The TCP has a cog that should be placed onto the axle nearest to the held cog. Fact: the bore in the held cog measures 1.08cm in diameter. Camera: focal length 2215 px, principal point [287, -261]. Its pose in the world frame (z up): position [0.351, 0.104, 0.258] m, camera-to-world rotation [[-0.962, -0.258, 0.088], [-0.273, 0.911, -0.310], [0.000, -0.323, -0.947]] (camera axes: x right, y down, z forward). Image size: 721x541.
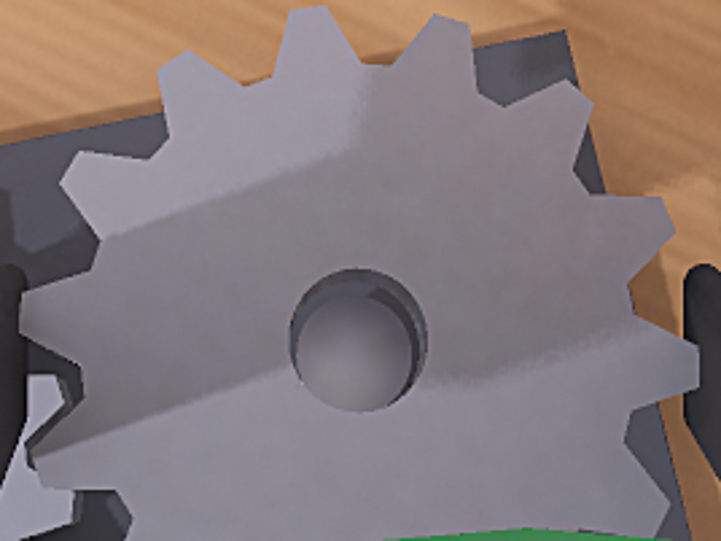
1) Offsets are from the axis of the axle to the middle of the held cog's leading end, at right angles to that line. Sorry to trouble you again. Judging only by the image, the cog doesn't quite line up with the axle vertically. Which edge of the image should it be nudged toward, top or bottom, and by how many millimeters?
Top, 1 mm
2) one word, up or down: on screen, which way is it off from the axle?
down
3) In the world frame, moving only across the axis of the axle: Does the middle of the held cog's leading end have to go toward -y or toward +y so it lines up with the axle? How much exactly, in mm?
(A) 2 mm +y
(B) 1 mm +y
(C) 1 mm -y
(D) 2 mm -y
C
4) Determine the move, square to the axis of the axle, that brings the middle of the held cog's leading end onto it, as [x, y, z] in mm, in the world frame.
[-0.4, -0.8, 0.0]
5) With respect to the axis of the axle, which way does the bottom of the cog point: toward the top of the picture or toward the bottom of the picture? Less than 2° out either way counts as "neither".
neither
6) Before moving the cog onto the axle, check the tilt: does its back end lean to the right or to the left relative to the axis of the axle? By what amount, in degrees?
0°
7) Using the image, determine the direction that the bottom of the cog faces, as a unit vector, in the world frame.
[0.00, 0.00, -1.00]
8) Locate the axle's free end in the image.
[354, 354]
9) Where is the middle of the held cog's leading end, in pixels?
[354, 348]
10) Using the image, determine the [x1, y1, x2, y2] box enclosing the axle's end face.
[296, 295, 411, 415]
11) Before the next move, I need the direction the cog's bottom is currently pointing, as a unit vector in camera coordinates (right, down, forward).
[0.00, 0.32, 0.95]
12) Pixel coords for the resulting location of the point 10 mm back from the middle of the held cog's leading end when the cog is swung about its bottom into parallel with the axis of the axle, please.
[357, 340]
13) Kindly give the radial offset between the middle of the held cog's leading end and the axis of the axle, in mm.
1
